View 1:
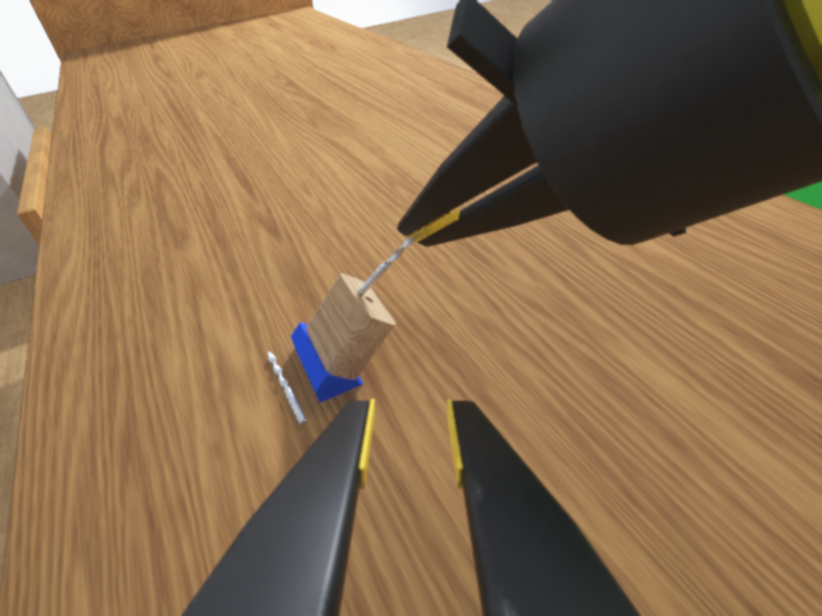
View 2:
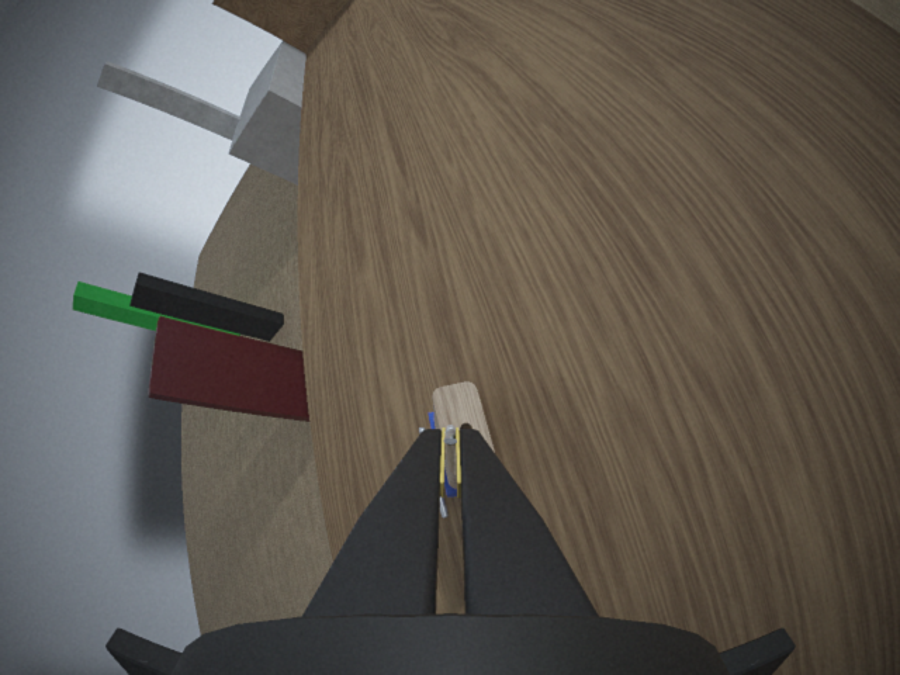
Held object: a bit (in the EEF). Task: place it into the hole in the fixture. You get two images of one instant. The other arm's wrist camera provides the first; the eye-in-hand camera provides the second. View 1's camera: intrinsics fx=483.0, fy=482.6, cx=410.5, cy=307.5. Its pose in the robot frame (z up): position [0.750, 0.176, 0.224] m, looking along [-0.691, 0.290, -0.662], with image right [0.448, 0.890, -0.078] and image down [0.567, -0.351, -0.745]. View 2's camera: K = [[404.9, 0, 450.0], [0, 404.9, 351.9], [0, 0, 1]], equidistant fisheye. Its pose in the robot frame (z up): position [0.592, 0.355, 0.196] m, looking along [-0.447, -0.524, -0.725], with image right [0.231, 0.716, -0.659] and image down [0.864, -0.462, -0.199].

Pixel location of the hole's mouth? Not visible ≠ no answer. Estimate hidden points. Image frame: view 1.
(369, 299)
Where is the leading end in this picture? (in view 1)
(359, 293)
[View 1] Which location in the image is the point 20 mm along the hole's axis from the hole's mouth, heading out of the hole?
(387, 272)
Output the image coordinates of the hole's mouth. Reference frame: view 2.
(466, 428)
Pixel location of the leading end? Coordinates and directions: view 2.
(450, 429)
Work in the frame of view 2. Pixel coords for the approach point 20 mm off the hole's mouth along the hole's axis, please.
(468, 415)
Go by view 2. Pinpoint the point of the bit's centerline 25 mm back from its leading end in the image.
(450, 433)
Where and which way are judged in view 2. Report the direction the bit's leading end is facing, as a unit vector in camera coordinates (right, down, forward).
[0.00, 0.13, 0.99]
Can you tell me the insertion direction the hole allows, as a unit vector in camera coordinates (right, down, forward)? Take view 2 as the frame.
[-0.02, 0.46, 0.89]
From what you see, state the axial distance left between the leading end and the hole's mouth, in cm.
0.08
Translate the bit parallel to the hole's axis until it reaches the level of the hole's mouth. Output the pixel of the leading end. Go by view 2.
(450, 429)
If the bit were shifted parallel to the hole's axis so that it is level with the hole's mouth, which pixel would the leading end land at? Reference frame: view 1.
(358, 294)
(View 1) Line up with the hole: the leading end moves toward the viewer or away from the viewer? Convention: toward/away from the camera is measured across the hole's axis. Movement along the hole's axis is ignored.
away
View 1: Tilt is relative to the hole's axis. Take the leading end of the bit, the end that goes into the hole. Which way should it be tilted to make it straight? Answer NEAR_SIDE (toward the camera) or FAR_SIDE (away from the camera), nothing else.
NEAR_SIDE
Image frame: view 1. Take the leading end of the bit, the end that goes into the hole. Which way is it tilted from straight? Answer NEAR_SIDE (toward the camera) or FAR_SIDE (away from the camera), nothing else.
FAR_SIDE
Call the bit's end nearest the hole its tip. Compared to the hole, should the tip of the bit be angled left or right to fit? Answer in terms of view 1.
Right.
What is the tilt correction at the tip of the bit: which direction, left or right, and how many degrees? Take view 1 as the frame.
Right, 8°
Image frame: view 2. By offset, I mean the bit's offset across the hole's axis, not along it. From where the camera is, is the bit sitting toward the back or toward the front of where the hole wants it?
front
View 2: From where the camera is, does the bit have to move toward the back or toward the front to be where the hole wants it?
back
